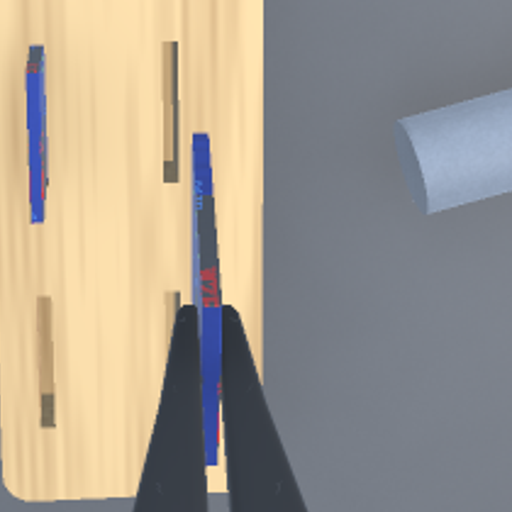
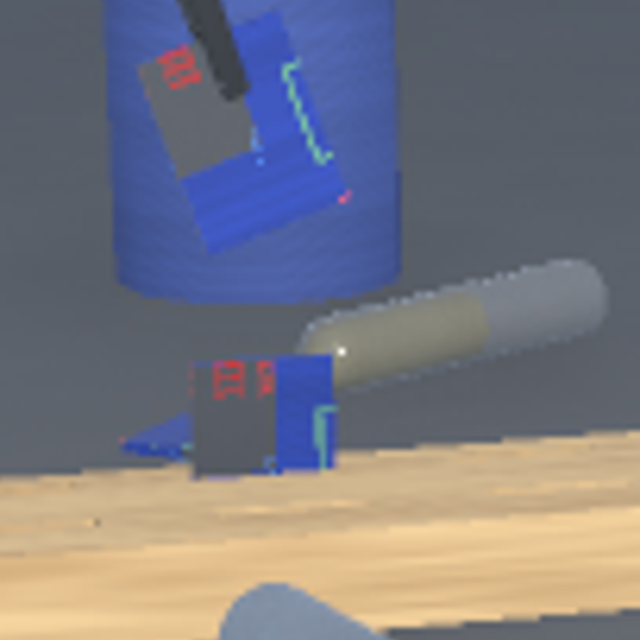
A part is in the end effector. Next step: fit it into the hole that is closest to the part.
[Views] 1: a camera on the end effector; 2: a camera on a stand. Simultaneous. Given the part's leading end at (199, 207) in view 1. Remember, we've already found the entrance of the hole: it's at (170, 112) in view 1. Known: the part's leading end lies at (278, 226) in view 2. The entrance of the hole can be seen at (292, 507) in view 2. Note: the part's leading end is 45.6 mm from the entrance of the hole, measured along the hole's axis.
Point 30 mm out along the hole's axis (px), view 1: (187, 164)
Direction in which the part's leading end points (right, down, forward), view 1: [0.00, -0.48, 0.88]
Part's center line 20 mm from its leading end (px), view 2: (233, 108)
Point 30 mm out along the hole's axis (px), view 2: (288, 323)
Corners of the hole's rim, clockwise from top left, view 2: (215, 511), (365, 499), (369, 503), (219, 515)
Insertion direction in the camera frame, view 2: [0.04, 0.98, 0.19]
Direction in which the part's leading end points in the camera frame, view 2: [0.36, 0.92, 0.16]
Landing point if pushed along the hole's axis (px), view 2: (285, 508)
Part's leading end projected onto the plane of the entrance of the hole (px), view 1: (170, 119)

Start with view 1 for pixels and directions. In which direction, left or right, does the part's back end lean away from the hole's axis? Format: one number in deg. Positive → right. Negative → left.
-9

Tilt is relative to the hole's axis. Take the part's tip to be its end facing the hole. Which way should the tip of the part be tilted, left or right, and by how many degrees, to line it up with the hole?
Left, 9 degrees

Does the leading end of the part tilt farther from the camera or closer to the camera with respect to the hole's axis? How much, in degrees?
Closer, 17°

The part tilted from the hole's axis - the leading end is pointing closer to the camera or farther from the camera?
Closer

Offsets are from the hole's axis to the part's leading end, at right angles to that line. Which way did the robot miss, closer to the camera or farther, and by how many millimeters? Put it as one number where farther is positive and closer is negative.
+1 mm
